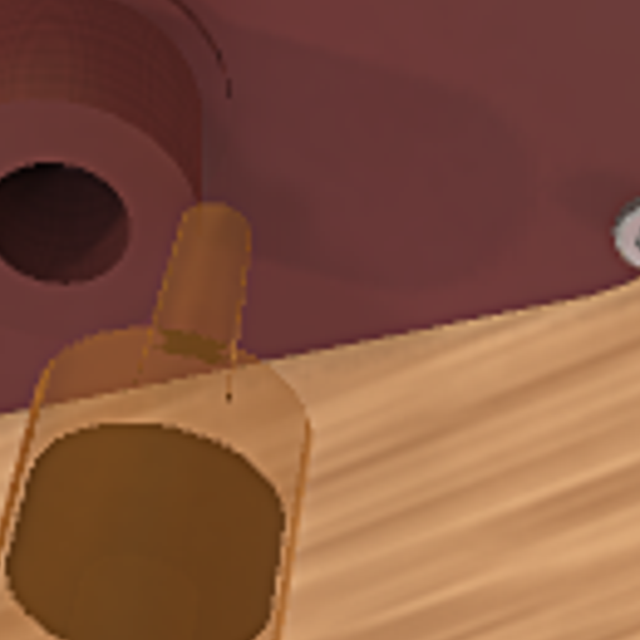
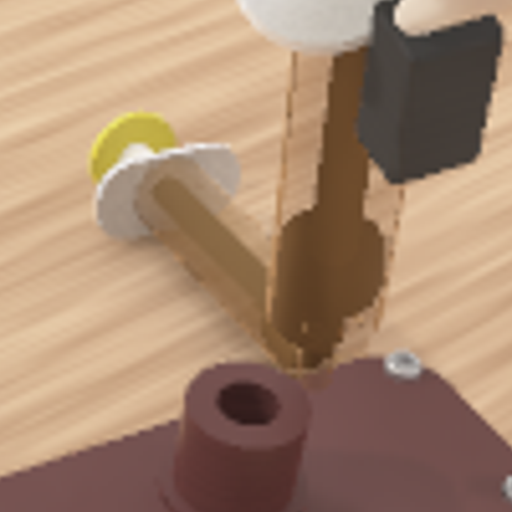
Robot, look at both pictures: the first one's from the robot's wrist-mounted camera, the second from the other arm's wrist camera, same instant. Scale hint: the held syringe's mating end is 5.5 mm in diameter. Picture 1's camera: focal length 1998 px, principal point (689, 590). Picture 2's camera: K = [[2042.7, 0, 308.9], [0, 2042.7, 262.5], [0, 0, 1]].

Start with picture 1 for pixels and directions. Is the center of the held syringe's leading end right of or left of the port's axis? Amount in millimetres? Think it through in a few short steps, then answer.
Tip at (216, 229), port at (57, 224)
Gap along the axis ≈ 2.0 mm
Pushed straight in, it lands at (216, 212)
Its miss has a component of 158.7 px right
Scale that way ≈ 16.13 px/mm
Offset = 158.7 / 16.13 = 9.8 mm
=> 9.8 mm right
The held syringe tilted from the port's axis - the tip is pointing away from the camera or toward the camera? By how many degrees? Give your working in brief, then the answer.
If it were straight, the held syringe would be seen about 33° from end-on
It's seen about 44° from end-on
Its rear end leans 44 - 33 = 11° away from the camera, so its tip points toward the camera
=> 11 degrees toward
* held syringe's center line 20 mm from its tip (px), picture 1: (166, 464)
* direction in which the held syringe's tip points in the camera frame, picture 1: [0.00, -0.79, 0.61]
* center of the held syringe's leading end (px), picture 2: (314, 379)
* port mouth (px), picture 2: (248, 403)
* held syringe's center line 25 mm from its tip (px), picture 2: (330, 268)
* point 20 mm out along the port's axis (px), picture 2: (269, 294)
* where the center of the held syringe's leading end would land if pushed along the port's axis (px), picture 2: (312, 390)
